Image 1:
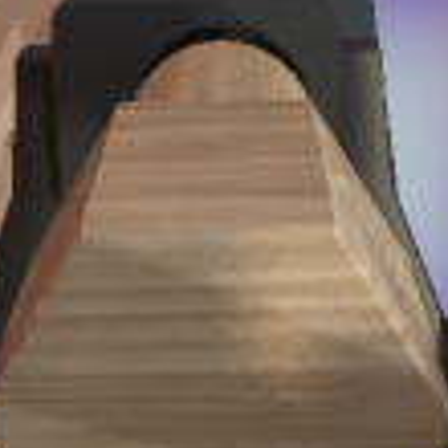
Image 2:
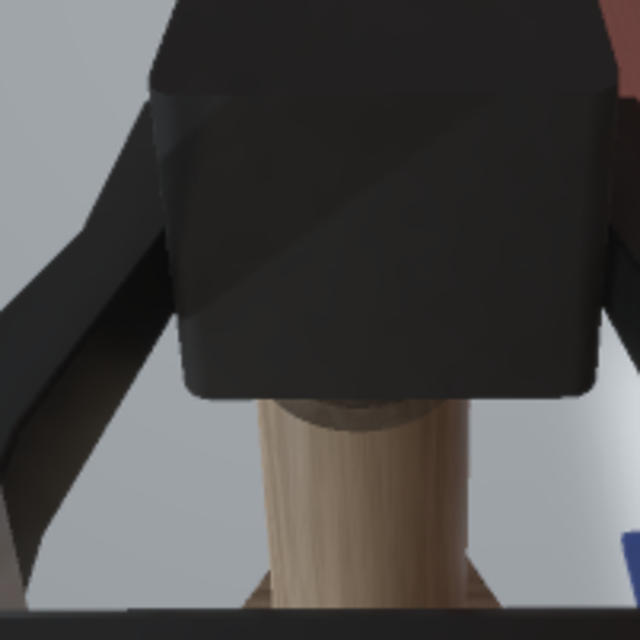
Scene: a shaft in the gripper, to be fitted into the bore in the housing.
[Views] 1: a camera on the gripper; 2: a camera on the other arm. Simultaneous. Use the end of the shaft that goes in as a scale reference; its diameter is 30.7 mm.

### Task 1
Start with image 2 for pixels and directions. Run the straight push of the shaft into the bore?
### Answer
Yes. It's lined up and straight, so push it straight in.

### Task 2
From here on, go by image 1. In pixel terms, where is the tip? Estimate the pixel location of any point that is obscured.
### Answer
[221, 128]

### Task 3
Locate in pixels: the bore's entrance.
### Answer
[222, 111]

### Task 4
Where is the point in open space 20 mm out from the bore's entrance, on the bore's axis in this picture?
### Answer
[220, 141]

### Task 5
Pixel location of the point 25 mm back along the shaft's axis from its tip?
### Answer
[220, 170]

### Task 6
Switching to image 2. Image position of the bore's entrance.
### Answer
[361, 272]

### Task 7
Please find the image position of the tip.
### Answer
[362, 332]

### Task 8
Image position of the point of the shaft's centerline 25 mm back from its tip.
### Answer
[366, 460]

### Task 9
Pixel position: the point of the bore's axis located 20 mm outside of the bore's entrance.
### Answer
[364, 380]

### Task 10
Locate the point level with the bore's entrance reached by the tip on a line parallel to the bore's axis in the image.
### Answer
[360, 272]

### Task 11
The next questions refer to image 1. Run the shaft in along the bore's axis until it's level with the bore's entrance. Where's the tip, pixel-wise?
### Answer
[222, 112]
